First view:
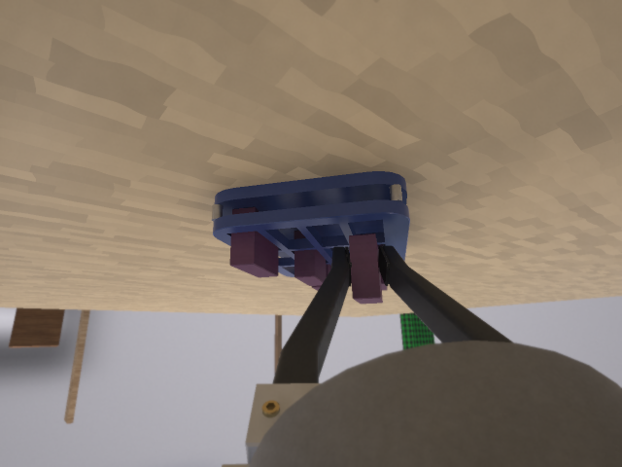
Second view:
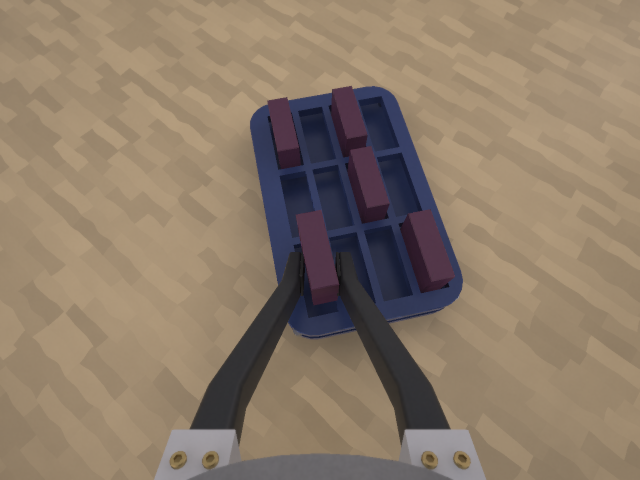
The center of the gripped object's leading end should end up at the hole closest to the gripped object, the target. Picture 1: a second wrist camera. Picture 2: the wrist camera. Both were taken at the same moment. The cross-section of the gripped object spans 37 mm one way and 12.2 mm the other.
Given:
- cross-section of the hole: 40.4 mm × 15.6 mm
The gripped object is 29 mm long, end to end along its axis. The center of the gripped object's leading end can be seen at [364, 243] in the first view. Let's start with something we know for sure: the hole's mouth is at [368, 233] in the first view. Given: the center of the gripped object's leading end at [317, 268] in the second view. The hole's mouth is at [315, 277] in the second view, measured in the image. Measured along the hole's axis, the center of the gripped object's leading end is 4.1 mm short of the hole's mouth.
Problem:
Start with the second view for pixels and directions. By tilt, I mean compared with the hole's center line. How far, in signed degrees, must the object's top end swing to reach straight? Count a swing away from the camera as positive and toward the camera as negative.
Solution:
-2°
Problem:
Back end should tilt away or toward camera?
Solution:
toward
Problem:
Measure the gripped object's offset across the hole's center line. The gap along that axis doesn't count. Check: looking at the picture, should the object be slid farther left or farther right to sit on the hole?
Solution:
Farther left
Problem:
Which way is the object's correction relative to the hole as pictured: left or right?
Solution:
Left
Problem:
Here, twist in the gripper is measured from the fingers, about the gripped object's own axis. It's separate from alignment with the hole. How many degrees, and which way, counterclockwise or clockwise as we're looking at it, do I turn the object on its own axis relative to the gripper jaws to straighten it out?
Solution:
12 degrees clockwise
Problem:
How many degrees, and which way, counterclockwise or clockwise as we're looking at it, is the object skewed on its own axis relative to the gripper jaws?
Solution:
12 degrees counterclockwise
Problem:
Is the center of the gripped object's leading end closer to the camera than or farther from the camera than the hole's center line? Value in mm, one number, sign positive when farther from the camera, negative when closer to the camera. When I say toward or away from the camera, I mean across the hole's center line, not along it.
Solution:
+3.2
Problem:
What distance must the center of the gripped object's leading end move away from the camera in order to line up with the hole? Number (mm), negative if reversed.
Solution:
-3.2
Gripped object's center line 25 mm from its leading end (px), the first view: [368, 293]
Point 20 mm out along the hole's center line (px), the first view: [371, 273]
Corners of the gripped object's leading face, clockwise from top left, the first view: [349, 235], [374, 233], [377, 249], [357, 251]
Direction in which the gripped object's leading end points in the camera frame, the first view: [-0.03, -0.97, 0.26]
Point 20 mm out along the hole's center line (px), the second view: [314, 265]
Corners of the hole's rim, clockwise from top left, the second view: [293, 244], [321, 239], [338, 311], [308, 318]
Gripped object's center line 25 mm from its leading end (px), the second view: [316, 251]
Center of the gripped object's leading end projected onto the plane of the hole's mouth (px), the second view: [318, 270]
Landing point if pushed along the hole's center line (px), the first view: [364, 235]
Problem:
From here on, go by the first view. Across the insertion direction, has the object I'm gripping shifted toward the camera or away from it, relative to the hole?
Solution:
It has shifted away from the camera.
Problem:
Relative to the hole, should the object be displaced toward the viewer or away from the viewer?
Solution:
Toward the viewer
